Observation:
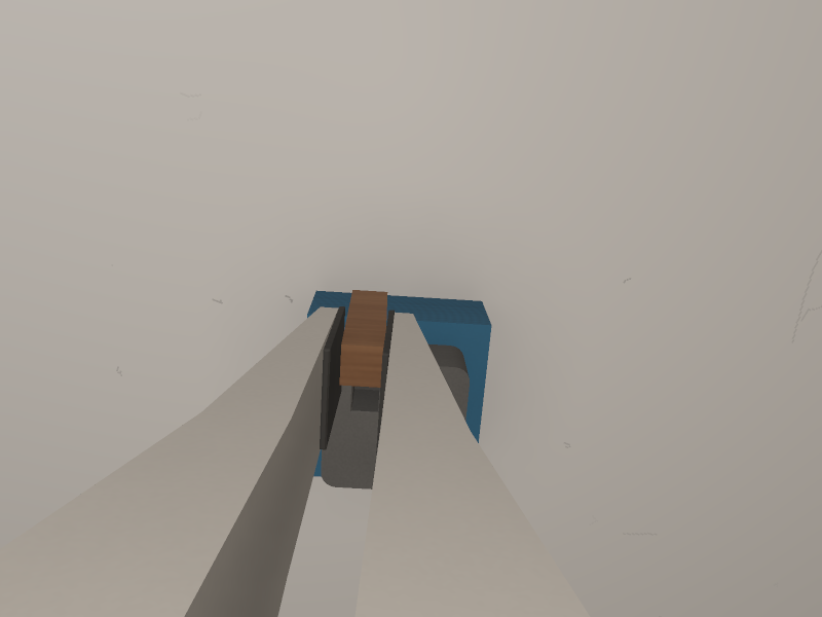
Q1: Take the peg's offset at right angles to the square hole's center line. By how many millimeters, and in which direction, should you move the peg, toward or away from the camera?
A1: 43 mm away from the camera
